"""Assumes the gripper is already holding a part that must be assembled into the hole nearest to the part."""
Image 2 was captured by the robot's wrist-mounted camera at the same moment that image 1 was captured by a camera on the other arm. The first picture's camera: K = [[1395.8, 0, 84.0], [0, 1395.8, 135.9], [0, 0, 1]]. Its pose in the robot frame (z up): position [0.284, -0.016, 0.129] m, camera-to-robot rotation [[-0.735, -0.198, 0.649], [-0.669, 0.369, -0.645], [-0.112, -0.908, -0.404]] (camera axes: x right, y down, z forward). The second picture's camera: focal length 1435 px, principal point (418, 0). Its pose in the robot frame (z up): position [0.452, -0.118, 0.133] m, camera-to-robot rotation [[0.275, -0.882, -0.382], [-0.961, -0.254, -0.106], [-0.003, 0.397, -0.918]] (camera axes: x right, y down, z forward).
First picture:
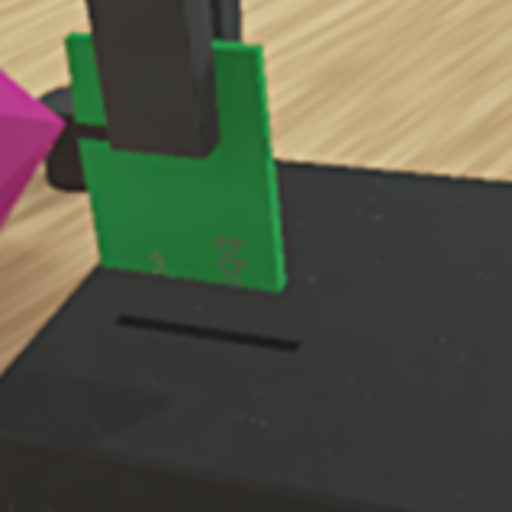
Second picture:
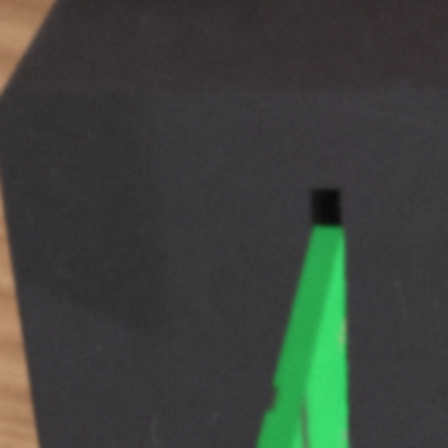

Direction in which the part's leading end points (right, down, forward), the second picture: [0.07, -0.40, 0.91]
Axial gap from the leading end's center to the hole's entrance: 7.7 mm
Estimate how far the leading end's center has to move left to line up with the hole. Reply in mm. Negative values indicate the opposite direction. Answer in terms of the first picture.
-1.2
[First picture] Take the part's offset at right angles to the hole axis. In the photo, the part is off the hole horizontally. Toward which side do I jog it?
The right side
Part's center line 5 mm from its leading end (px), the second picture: (323, 400)
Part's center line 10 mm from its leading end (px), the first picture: (181, 206)
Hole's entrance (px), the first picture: (205, 332)
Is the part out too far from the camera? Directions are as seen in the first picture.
Yes
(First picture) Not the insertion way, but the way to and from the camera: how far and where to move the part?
1.3 mm closer to the camera
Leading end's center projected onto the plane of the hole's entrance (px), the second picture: (338, 299)
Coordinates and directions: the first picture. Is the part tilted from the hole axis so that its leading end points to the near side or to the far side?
Far side
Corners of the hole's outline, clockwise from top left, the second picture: (308, 188), (340, 188), (350, 433), (321, 434)
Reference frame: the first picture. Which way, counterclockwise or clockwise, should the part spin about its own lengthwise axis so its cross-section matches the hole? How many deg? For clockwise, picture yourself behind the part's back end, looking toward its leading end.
1° counterclockwise
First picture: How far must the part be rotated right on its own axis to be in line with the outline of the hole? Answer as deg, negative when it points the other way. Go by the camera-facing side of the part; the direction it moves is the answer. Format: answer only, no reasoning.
1
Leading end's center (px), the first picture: (190, 274)
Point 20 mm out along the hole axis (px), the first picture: (192, 190)
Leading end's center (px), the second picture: (332, 358)
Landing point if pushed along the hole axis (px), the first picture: (195, 328)
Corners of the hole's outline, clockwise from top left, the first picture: (120, 314), (302, 341), (295, 352), (113, 324)
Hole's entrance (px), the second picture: (330, 316)
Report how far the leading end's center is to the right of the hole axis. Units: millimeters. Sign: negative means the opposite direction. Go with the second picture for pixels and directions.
0.5
